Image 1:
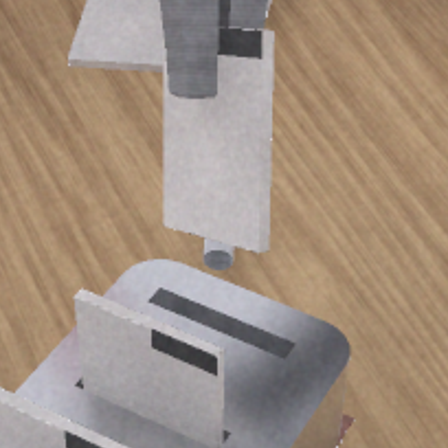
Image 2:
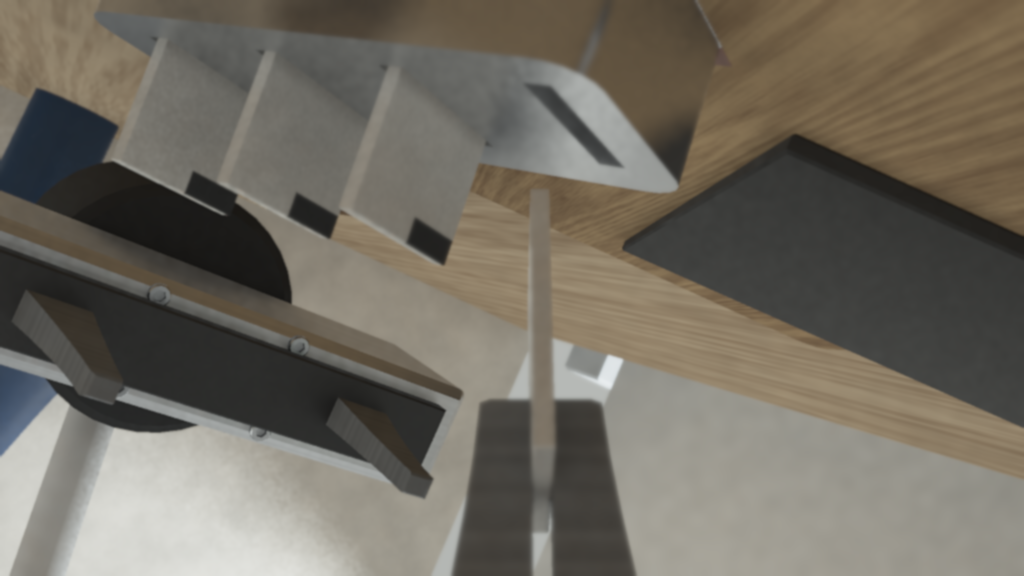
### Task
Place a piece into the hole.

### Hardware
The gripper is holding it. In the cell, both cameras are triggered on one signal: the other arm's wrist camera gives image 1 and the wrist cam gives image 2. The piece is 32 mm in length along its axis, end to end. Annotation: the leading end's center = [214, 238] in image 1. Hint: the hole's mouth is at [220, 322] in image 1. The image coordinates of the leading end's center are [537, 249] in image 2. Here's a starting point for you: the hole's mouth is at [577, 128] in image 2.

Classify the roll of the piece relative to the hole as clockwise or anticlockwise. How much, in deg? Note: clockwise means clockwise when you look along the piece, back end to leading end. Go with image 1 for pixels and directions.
clockwise, 23°
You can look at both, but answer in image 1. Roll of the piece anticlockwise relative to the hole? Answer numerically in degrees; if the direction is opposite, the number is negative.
-23
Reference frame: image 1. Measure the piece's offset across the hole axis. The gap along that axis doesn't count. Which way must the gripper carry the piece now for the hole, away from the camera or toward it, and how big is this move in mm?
Toward the camera, 2 mm.
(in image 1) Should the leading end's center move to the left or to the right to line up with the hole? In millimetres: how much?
right, 1 mm
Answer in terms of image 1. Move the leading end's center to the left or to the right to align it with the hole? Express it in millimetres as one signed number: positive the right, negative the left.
1
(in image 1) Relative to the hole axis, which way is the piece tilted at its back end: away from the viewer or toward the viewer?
away
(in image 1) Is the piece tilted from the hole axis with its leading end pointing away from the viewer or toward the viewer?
toward
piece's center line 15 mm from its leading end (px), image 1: [215, 141]
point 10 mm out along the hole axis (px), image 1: [221, 278]
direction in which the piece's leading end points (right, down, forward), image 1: [-0.02, 0.96, 0.29]
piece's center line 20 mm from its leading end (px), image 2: [539, 393]
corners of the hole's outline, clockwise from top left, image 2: [521, 82], [551, 85], [625, 168], [599, 164]
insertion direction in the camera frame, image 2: [0.30, -0.94, 0.15]
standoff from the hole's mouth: 17 mm
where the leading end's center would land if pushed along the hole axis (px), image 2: [578, 123]
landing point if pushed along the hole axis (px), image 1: [213, 314]
